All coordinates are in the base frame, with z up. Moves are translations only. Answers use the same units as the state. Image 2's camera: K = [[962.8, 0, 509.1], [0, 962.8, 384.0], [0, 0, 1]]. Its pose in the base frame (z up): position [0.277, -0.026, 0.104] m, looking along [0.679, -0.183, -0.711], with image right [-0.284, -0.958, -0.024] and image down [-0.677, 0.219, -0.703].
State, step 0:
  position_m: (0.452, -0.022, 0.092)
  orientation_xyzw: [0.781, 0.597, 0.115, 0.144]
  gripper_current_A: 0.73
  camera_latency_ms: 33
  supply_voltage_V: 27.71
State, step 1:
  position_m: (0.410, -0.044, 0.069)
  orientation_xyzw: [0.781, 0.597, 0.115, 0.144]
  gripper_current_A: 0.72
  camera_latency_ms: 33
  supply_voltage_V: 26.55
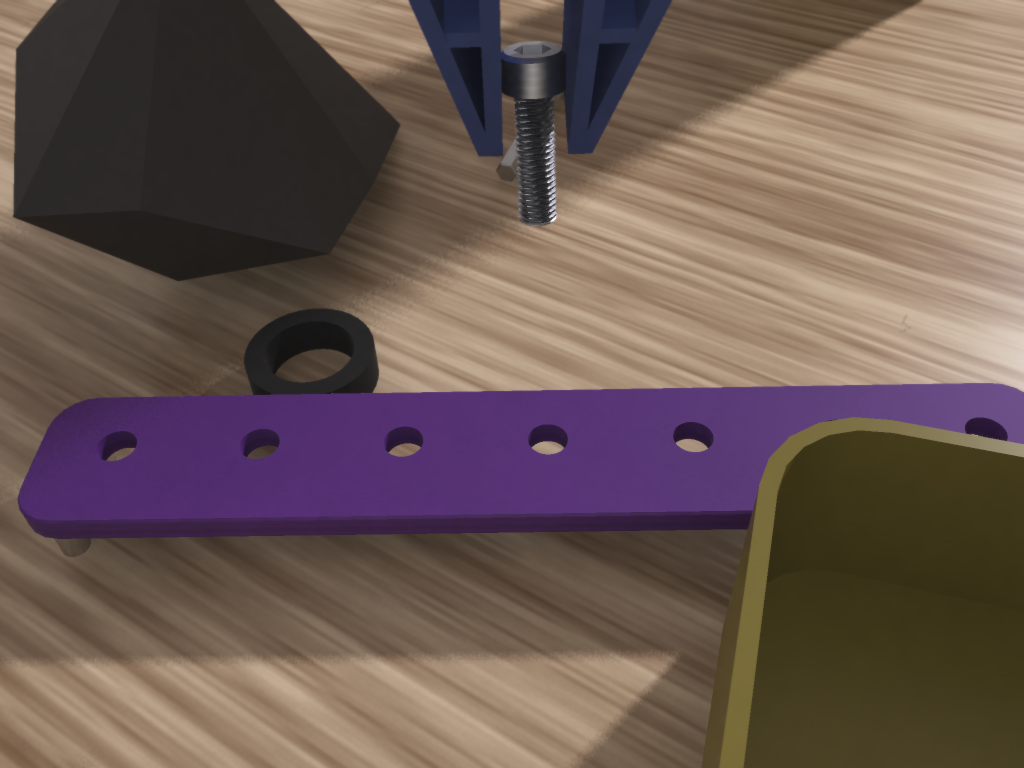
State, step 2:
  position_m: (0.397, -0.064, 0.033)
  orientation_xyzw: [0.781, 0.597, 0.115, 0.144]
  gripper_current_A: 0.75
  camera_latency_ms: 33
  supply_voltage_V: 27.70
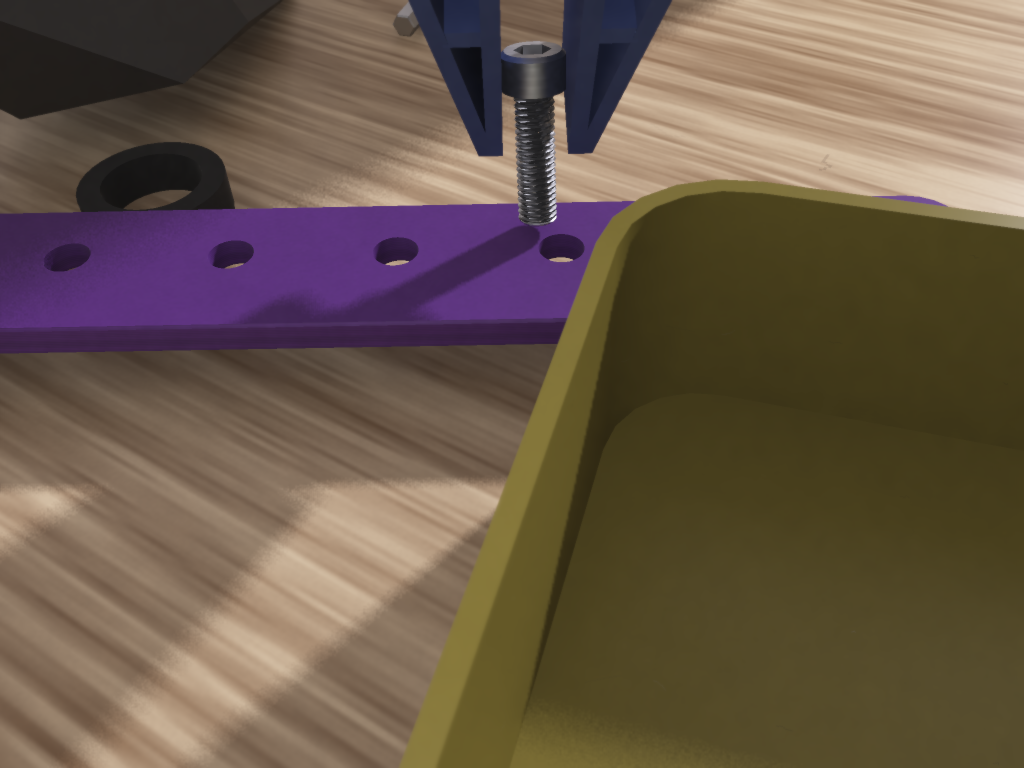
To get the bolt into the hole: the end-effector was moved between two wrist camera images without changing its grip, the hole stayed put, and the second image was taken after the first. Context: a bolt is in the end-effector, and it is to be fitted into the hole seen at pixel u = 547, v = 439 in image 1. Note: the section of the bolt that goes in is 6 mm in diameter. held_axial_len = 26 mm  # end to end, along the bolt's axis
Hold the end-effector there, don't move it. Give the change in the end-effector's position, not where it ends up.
(0.000, 0.000, 0.000)
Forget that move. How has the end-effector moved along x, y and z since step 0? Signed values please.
(-0.055, -0.042, -0.059)
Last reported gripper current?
0.75 A
